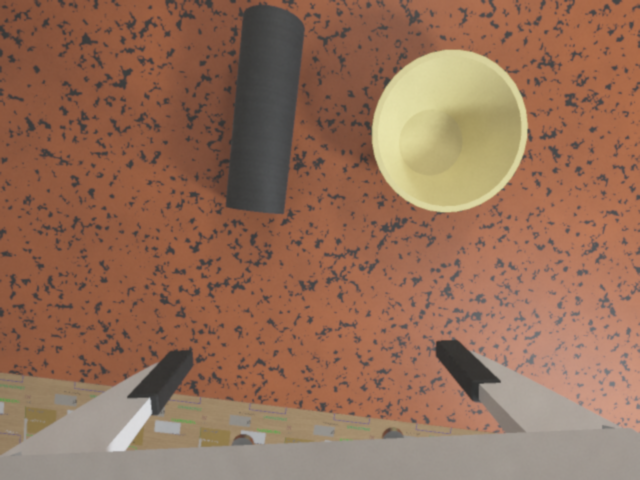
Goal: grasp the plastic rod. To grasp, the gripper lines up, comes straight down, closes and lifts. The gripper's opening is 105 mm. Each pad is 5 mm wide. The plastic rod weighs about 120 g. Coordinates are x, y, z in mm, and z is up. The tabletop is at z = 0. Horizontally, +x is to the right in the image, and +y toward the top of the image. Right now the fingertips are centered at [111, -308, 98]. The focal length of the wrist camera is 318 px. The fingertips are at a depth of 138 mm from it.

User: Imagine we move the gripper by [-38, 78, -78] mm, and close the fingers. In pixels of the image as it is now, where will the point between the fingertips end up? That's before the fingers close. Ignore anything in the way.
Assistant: [255, 181]

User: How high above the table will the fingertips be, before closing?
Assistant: 20 mm

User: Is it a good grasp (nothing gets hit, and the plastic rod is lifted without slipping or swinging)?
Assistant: Yes.
